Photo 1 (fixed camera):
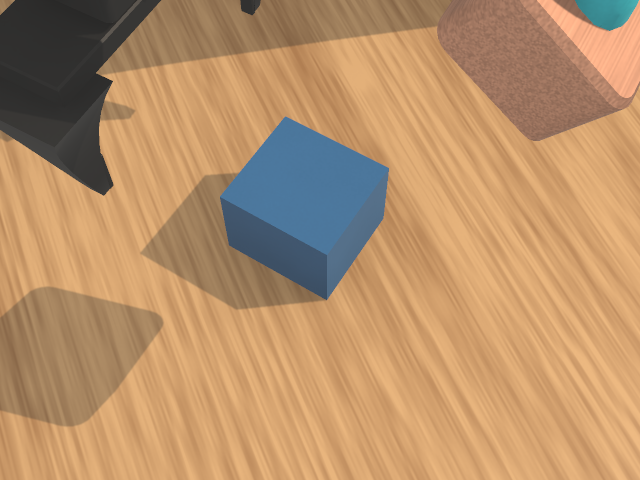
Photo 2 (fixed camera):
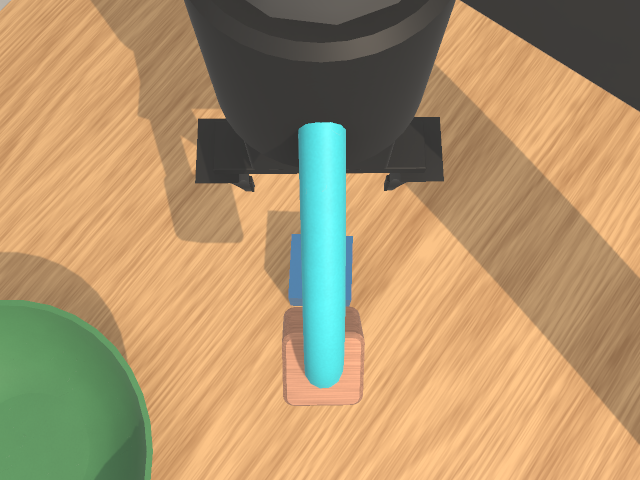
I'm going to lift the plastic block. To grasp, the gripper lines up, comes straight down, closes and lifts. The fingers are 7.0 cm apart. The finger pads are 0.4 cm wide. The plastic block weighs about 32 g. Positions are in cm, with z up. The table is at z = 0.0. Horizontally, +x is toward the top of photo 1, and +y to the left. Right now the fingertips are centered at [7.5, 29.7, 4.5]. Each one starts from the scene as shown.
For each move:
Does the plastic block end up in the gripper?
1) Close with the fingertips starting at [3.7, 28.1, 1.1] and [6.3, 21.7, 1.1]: No.
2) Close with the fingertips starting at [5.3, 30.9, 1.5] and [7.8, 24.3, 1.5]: No.
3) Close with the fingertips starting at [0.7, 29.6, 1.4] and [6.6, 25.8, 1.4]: No.
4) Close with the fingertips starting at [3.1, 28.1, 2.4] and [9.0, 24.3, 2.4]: Yes.
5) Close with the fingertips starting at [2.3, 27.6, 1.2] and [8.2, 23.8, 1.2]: Yes.
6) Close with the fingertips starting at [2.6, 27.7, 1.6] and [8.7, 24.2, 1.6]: Yes.
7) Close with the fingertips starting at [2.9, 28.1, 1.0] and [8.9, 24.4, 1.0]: Yes.
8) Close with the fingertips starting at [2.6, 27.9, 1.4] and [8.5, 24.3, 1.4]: Yes.
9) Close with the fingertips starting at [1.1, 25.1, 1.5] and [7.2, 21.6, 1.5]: No.
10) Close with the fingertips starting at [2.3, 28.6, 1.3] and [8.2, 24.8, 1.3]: Yes.
